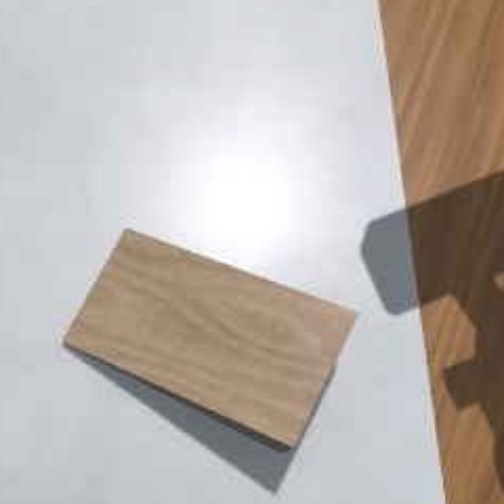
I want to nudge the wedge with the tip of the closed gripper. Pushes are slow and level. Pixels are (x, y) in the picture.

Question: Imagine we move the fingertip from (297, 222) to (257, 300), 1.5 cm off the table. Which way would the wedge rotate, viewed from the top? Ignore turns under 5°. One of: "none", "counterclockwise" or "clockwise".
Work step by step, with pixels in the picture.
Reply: In the picture, it goes mostly down.
The center of mass is at (232, 347). Projected to the push's height, it's at (233, 343).
The push's line passes through the center of mass.
Pushing down, through the center of mass, slides it with almost no turn.
Answer: none
